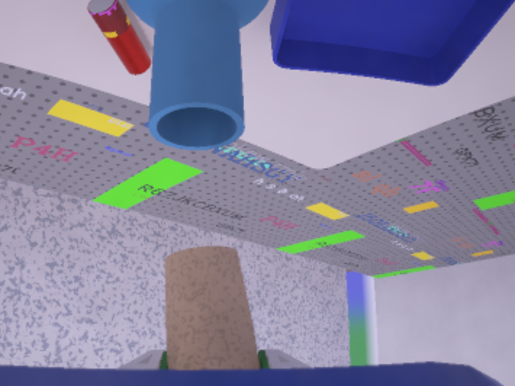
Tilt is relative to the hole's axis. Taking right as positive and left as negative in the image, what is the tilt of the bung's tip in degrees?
-6°

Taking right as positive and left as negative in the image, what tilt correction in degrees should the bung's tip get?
6°

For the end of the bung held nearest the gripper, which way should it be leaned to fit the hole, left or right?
left

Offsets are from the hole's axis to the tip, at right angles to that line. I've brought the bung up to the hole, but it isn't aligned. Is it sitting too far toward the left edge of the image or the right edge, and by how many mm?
The right edge, 1 mm

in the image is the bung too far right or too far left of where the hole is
too far right
